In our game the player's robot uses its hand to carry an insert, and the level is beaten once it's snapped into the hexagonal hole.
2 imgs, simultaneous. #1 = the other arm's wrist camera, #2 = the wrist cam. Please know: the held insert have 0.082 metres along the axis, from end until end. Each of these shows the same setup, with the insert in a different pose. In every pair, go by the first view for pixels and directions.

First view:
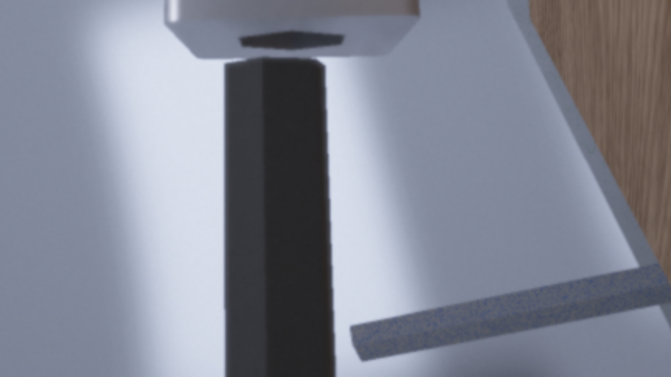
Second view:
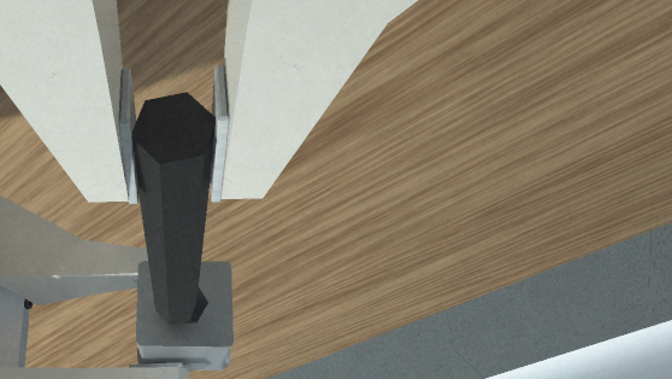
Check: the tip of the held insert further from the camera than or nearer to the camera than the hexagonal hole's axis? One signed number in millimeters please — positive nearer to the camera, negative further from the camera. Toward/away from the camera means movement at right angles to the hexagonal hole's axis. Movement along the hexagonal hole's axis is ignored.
2.3
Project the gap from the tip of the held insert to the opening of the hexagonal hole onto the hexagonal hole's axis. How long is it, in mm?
2.9 mm

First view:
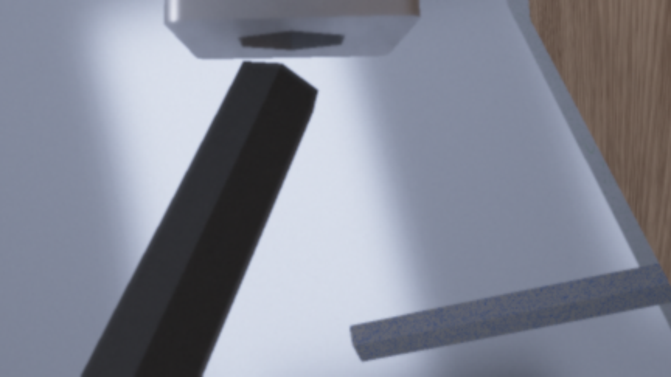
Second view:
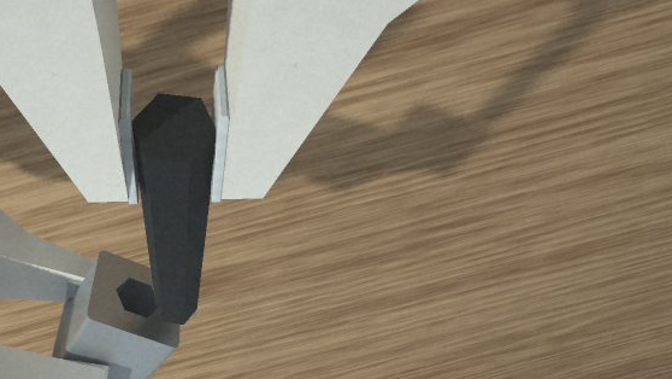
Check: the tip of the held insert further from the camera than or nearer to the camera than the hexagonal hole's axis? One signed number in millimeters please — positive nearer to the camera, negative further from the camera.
-9.8
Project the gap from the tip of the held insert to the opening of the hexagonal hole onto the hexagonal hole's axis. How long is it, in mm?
4.1 mm

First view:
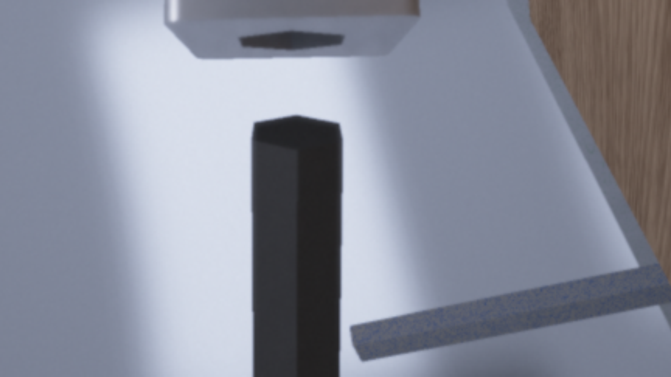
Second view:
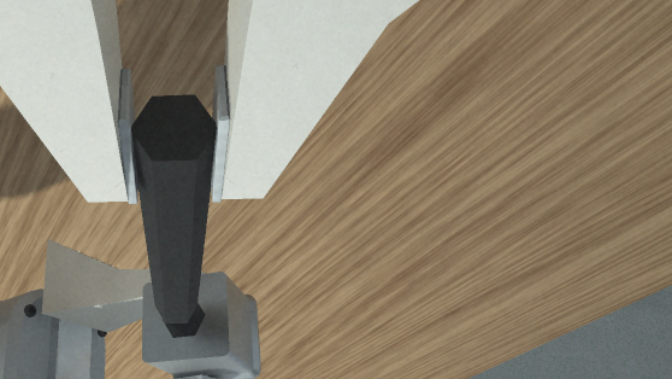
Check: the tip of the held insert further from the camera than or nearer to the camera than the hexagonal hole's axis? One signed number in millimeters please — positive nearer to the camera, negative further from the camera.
-1.8
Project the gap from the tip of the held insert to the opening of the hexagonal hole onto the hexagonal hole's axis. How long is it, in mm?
9.9 mm

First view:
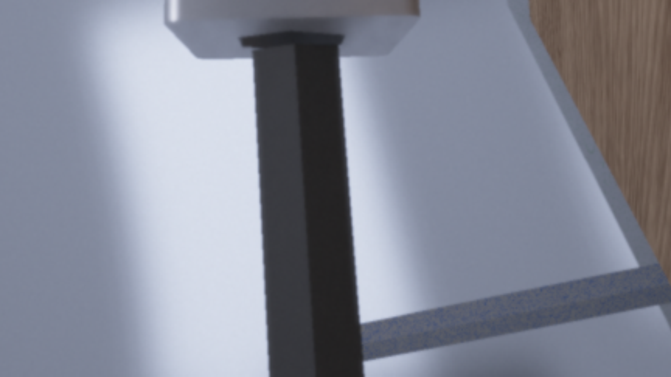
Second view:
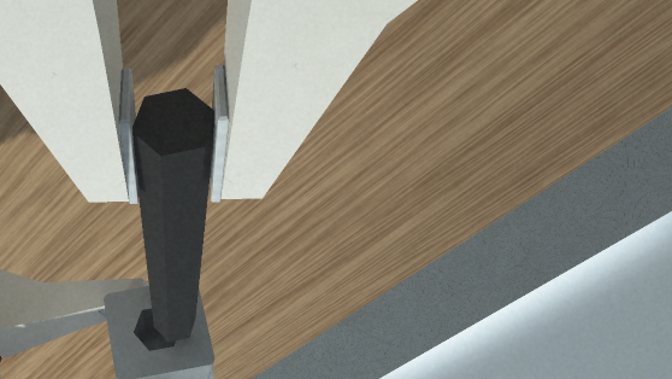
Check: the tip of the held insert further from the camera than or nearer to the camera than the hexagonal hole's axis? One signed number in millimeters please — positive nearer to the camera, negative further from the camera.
-4.8
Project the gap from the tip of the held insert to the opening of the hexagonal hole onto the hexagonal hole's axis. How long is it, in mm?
0.4 mm
